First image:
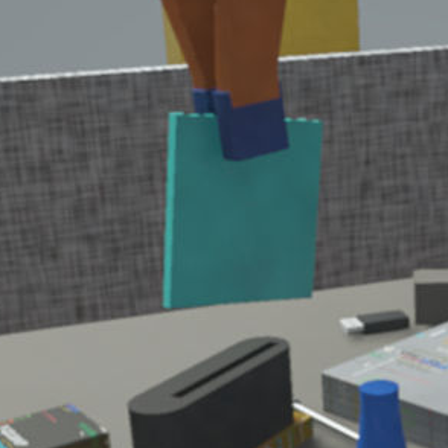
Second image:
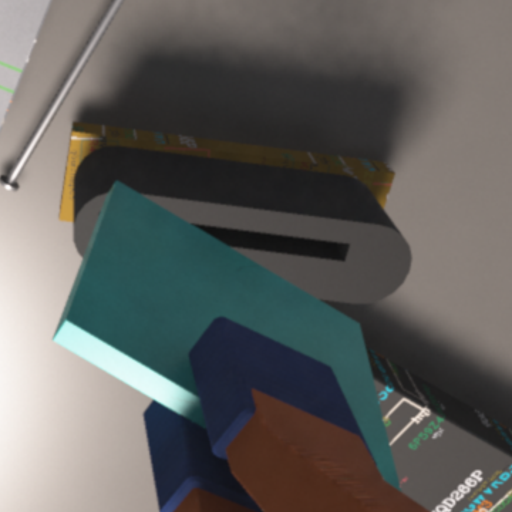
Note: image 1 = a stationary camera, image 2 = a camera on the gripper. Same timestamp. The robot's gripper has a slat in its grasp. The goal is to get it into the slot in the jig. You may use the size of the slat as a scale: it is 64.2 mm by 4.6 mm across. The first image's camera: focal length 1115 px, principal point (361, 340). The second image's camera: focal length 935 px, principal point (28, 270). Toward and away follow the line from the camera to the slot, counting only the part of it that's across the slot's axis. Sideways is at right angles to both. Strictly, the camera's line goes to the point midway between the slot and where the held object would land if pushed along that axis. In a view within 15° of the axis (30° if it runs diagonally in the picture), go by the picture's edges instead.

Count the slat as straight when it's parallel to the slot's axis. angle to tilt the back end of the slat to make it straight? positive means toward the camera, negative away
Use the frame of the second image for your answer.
-6°

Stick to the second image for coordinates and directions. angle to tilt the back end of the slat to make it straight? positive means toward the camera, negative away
-6°

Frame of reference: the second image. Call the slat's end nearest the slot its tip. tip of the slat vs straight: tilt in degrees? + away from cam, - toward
+6°

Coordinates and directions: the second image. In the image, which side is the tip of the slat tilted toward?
Right

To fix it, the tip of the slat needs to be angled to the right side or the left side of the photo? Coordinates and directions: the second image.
It needs to be angled to the left side.

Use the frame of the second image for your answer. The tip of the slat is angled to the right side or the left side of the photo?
It is angled to the right side.

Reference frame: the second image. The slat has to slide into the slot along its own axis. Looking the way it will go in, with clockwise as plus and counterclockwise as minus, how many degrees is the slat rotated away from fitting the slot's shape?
+21°

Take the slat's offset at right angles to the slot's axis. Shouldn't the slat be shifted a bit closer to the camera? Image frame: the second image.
No
